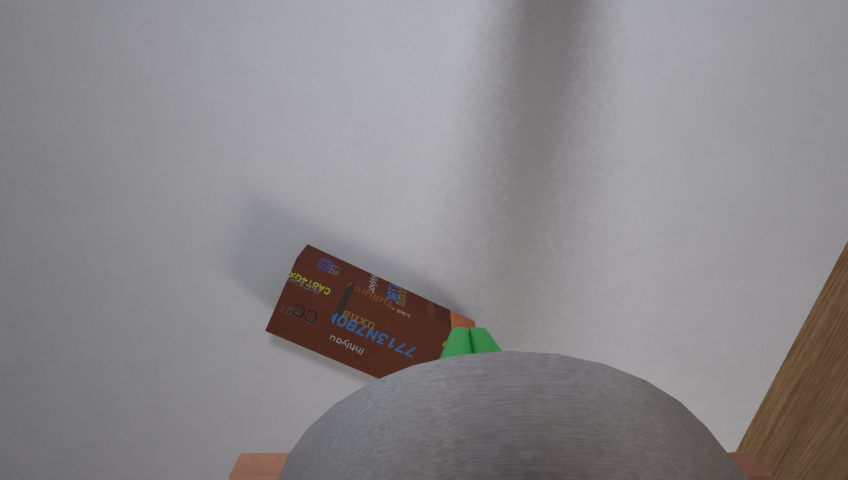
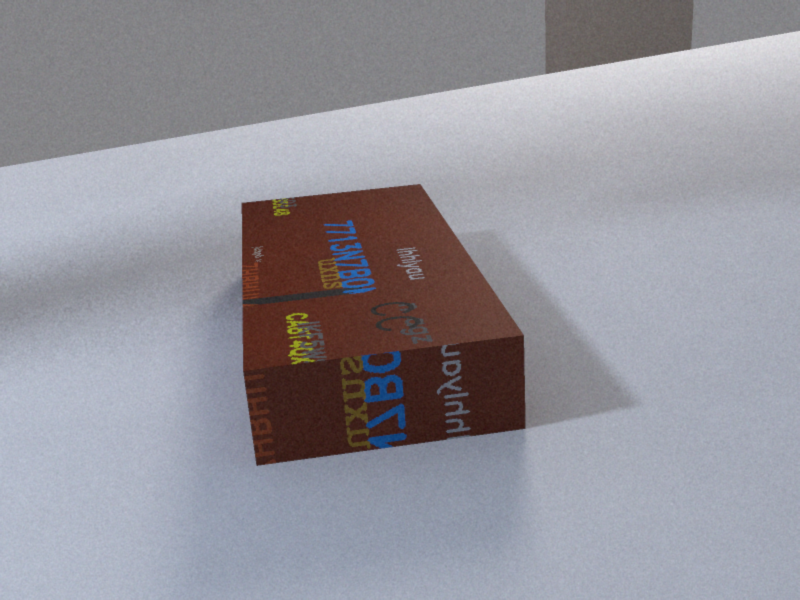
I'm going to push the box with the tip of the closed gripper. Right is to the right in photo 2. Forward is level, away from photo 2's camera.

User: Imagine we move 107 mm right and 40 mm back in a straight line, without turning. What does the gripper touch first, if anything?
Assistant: Nothing
